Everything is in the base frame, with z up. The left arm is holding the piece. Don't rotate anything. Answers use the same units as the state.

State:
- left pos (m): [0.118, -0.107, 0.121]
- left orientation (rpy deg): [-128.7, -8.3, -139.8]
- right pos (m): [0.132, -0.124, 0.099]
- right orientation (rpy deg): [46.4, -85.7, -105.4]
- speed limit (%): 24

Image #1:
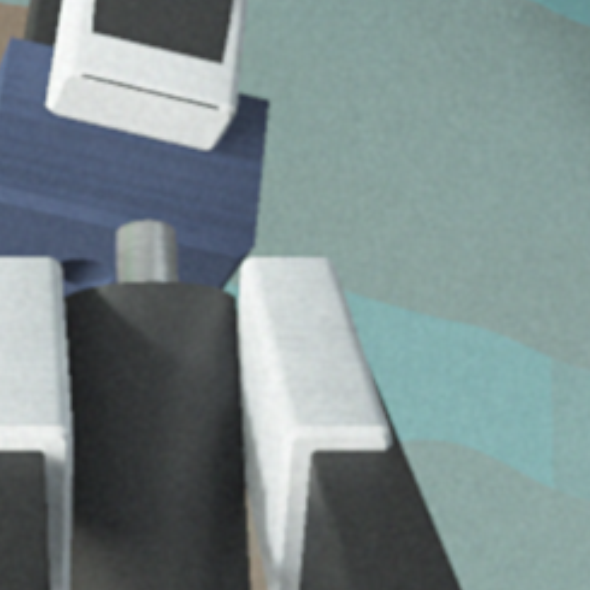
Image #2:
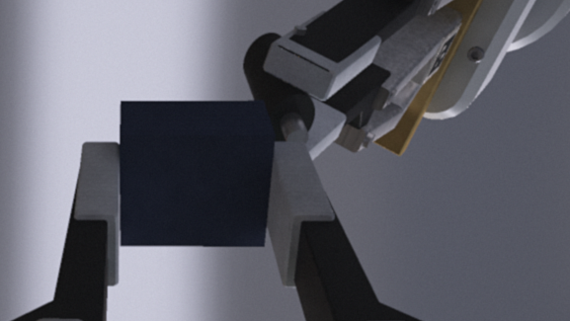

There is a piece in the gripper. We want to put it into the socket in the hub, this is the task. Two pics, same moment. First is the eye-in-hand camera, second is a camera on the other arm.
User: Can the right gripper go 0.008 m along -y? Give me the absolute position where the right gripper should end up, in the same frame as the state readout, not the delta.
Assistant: [0.132, -0.132, 0.099]
